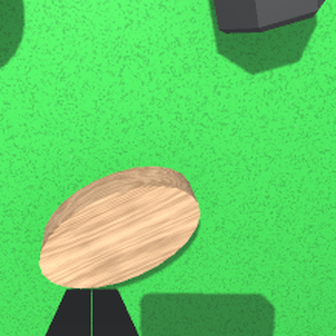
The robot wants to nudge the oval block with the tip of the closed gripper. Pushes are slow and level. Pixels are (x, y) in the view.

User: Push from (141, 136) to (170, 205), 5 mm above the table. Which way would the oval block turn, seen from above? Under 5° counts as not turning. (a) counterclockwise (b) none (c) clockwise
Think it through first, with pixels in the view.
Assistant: In the view, it goes mostly down.
The center of mass is at (117, 227). Projected to the push's height, it's at (116, 219).
The push's line passes right of the center of mass.
Pushing down, right of the center of mass, turns it clockwise.
Answer: c
